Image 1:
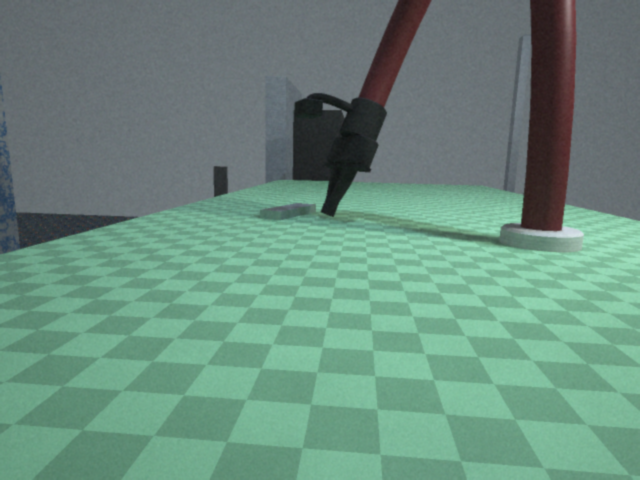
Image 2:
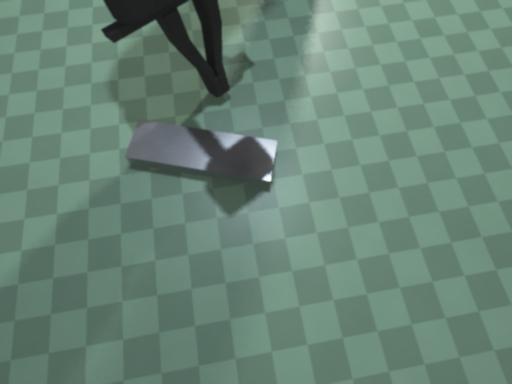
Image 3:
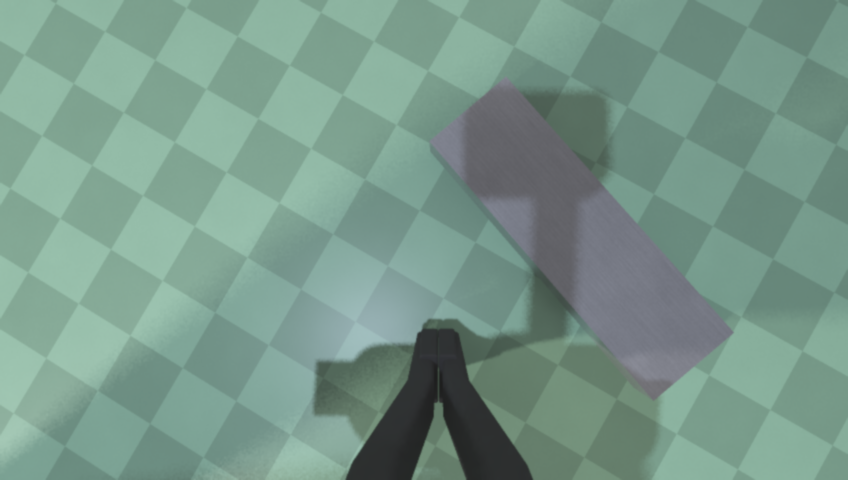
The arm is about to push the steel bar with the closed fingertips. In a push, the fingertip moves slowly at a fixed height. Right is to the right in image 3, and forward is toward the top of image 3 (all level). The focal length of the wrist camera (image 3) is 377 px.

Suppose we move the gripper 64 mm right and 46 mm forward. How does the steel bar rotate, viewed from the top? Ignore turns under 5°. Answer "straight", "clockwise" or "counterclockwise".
counterclockwise

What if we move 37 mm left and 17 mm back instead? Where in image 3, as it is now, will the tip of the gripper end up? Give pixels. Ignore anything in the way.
(344, 393)

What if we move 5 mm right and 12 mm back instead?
(451, 381)

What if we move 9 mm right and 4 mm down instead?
(459, 348)

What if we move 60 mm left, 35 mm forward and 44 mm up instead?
(229, 263)

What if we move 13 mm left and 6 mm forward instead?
(405, 335)

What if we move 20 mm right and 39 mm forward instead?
(488, 251)
